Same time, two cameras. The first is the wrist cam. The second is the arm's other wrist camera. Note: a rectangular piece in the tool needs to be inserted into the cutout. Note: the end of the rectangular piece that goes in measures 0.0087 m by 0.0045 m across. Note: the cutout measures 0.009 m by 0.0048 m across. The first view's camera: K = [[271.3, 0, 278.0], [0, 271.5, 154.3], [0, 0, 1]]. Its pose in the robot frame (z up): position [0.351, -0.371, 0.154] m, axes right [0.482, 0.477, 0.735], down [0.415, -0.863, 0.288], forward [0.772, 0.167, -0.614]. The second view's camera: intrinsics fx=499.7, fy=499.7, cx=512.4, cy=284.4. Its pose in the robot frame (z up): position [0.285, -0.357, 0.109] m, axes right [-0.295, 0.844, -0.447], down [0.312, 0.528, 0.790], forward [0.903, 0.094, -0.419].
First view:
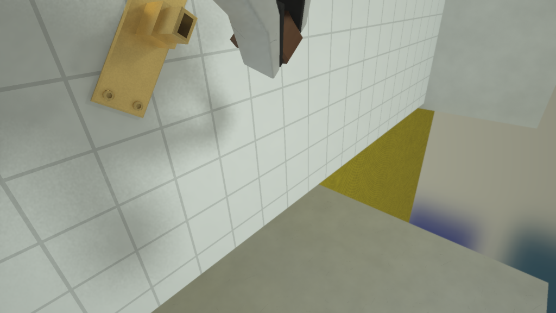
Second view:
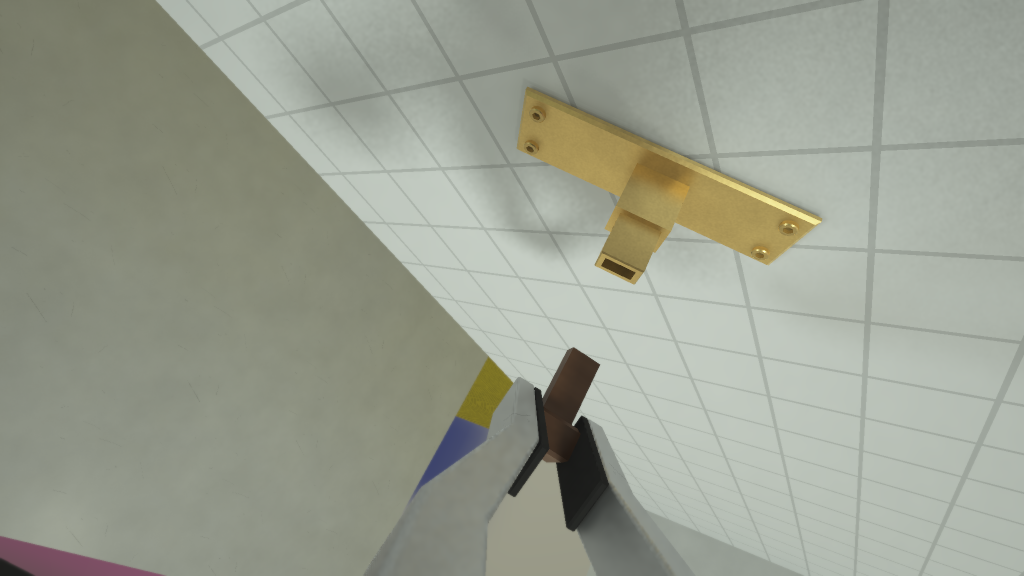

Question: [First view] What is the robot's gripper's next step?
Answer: Turn the rectangular piece 13 degrees counterclockwise, as seen from its back end. Shift the rectangular piece 3 mm toward the top of the picture and 10 mm to the near side. Then guide it straight in.
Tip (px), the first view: [238, 35]
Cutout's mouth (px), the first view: [185, 25]
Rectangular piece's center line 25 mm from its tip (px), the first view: [282, 38]
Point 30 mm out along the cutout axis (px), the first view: [228, 25]
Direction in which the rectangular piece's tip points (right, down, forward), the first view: [-0.72, -0.31, 0.62]
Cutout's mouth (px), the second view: [618, 269]
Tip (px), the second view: [583, 357]
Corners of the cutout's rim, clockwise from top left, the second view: [605, 257], [635, 272], [630, 280], [600, 265]
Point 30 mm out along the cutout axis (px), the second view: [574, 362]
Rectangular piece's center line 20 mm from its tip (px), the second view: [551, 422]
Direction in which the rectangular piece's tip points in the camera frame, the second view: [0.47, -0.77, 0.42]
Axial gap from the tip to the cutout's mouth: 24 mm
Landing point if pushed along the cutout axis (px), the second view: [614, 288]
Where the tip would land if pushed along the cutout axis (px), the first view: [206, 34]
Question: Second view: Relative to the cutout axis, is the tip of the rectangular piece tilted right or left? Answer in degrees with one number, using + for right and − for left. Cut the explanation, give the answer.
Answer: 2
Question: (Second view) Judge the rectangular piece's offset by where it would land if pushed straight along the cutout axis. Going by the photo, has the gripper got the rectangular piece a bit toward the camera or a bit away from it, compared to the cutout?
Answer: A bit away from the camera, 11 mm.
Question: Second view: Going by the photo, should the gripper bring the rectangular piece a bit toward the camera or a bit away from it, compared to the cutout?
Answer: A bit toward the camera, 11 mm.
